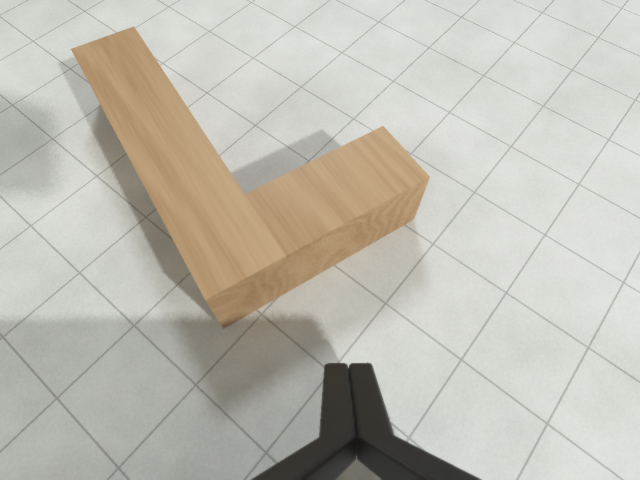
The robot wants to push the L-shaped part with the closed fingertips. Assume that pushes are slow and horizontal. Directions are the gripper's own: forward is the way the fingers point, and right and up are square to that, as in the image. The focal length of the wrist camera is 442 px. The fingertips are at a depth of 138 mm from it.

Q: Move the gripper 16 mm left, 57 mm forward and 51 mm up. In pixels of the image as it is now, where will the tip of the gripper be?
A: (299, 176)

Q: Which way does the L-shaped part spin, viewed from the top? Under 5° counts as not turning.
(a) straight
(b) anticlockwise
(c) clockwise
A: b

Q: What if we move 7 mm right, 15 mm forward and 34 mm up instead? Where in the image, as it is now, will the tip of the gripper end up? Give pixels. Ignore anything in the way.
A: (369, 255)
